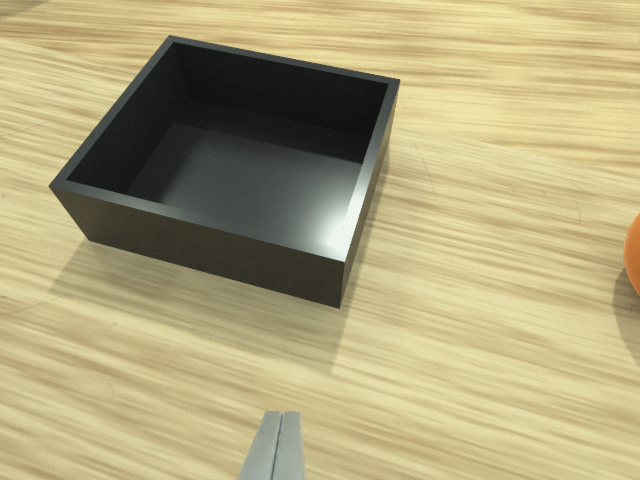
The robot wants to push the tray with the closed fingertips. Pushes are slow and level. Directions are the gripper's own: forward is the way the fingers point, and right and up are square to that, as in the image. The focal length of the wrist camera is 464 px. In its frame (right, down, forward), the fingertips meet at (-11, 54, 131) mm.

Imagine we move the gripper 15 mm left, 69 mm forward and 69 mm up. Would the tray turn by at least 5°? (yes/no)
yes

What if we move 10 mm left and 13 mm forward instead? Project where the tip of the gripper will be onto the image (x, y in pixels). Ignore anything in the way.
(253, 402)
